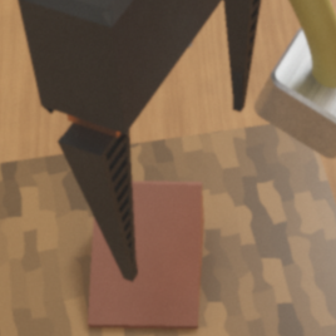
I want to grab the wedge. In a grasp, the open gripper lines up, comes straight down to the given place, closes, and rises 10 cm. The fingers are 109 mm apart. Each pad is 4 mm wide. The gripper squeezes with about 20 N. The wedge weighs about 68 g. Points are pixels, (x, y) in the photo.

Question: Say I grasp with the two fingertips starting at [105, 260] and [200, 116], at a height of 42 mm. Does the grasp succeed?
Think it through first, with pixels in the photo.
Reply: Way in: clear.
Between the pads: nothing. They close 9 mm short of it.
Answer: No
